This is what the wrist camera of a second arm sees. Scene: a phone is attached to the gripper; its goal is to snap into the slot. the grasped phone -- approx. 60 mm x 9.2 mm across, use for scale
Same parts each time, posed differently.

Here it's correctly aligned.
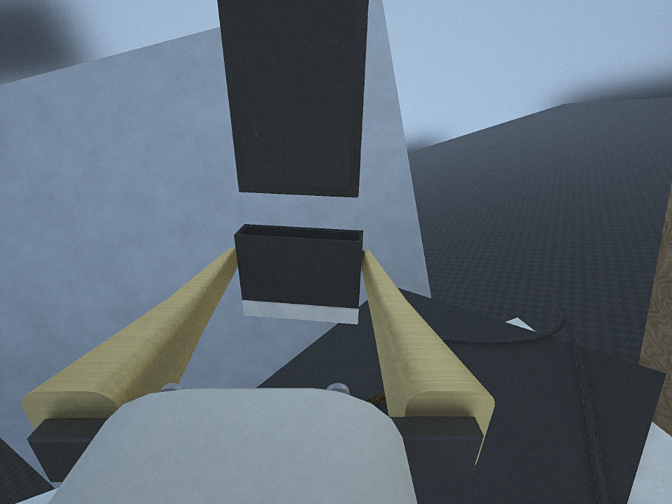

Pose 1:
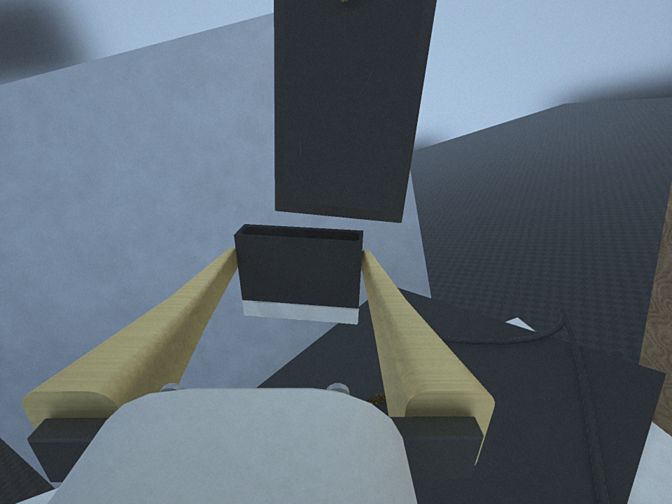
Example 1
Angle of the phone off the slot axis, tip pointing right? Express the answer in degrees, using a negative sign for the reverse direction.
-3
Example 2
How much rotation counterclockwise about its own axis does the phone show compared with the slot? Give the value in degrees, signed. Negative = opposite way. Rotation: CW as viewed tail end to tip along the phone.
0

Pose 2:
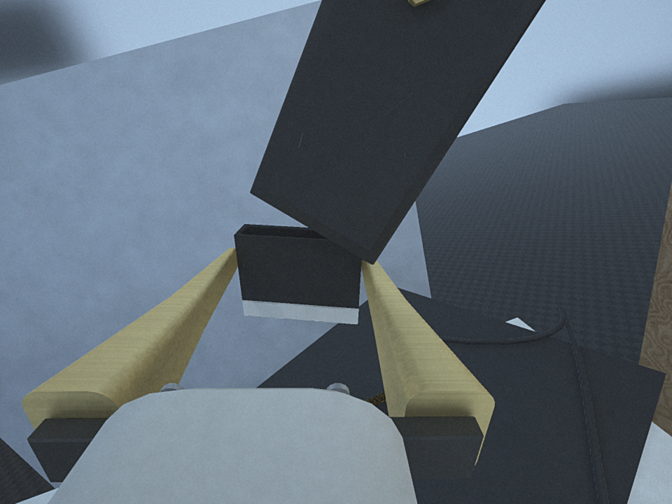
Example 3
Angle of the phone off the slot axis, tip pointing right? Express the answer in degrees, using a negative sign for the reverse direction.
-25
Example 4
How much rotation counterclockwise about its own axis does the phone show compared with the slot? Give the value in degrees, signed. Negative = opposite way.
-10

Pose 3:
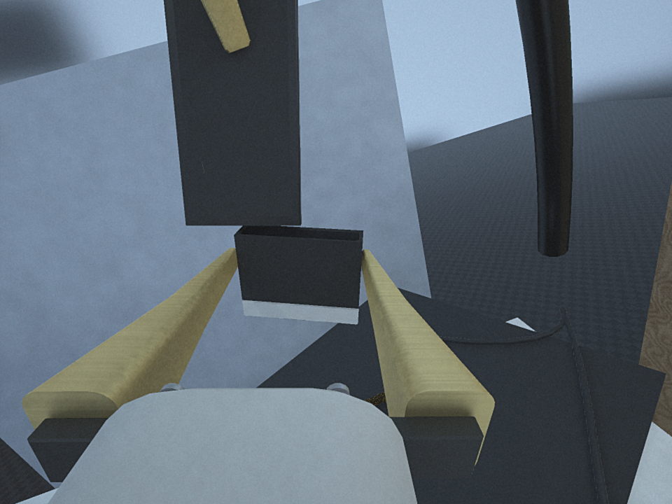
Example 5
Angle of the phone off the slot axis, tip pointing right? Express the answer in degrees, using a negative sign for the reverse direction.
-2
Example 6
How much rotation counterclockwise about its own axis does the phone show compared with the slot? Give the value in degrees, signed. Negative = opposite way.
8
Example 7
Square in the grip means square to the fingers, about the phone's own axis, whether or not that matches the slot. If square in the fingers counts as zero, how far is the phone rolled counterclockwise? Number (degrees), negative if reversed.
-22

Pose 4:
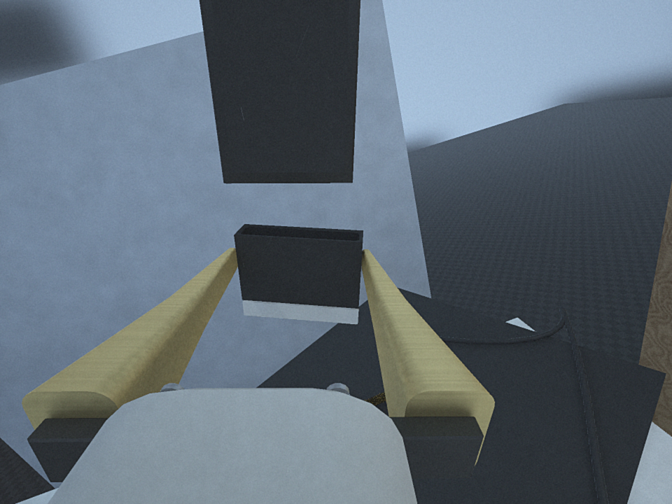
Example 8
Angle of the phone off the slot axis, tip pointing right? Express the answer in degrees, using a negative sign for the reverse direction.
0
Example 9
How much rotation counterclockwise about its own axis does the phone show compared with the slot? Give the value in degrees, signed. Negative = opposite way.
11

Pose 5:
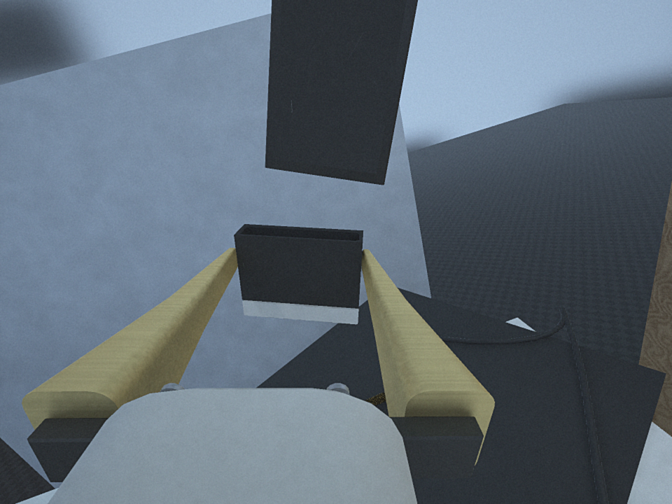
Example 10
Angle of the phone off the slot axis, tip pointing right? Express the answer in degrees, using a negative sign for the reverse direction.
-6
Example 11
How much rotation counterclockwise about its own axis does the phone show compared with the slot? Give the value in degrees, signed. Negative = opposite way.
-1

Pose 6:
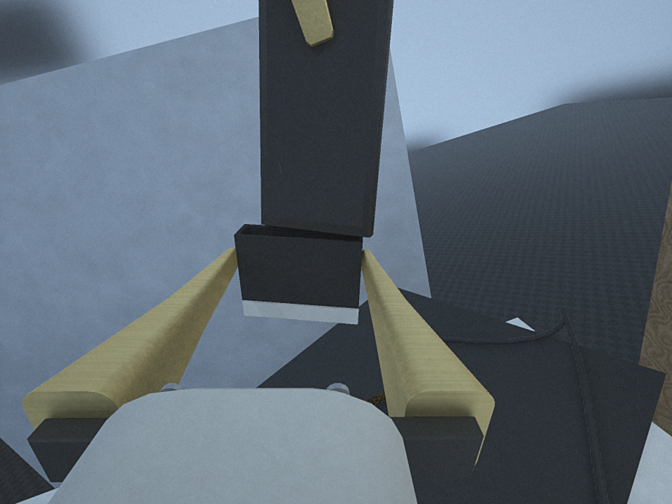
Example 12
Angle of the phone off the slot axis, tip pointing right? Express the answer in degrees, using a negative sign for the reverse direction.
-3
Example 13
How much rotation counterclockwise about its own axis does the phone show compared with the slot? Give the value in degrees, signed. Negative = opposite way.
-12
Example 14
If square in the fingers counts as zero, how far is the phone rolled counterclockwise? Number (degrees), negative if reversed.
-12

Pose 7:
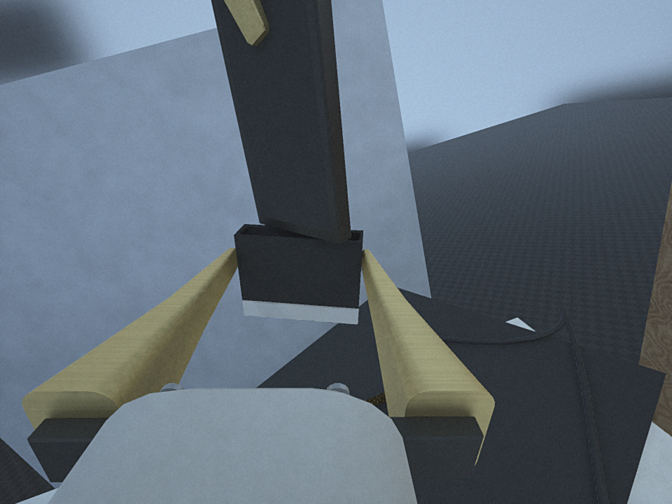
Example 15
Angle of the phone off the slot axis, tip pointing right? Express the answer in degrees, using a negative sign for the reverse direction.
7
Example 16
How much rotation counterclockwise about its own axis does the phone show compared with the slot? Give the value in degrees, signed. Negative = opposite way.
-34
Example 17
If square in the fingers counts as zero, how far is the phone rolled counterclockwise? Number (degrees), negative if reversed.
0
